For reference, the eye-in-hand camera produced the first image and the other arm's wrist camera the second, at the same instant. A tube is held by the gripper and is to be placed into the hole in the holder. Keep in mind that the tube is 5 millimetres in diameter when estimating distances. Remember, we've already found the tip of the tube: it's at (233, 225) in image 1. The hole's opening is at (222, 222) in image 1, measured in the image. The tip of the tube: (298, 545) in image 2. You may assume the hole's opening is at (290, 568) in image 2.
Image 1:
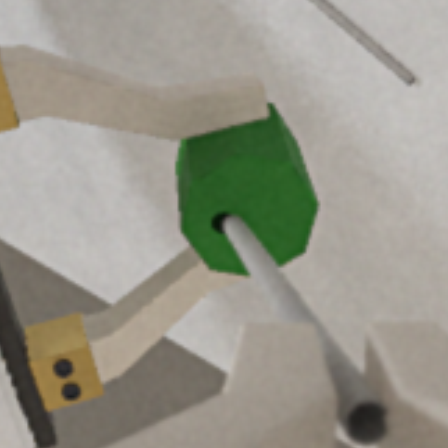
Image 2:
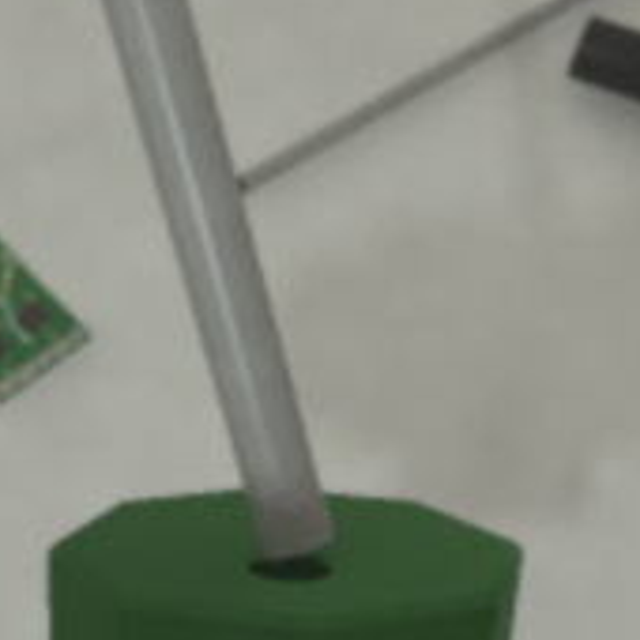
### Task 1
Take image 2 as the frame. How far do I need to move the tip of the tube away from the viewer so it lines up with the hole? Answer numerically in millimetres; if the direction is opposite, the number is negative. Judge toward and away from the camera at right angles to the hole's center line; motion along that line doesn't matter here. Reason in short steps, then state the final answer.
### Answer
Image 2: tip at (298, 545), hole at (290, 568)
Image 1: tip at (233, 225), hole at (222, 222)
Let g be the gap along the axis, d the offset away from image 2's camera, and s the offset to the right in image 2
s ≈ 0.5 mm
In image 2 it looks 1.6 mm out along the axis: 0.96 g + 0.29 d = 1.6
In image 1 it looks 2.5 mm across the axis (right is positive): 0.99 d - 0.1 s = 2.5
Solving: g = 0.9 mm, d = 2.6 mm
Answer: -2.6
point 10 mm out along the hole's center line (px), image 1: (225, 241)
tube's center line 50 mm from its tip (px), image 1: (256, 259)
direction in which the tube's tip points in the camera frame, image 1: [-0.12, -0.28, 0.95]
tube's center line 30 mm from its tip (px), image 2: (169, 86)
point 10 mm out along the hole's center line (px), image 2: (299, 420)
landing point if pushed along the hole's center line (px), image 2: (297, 558)
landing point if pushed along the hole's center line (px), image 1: (233, 224)
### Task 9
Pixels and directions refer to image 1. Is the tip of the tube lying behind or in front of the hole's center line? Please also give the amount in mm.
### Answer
behind, 0.8 mm
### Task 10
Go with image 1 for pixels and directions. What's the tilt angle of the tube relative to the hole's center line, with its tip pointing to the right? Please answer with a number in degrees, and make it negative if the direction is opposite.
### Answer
-4
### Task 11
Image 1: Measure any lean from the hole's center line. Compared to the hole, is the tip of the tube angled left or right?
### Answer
Left.
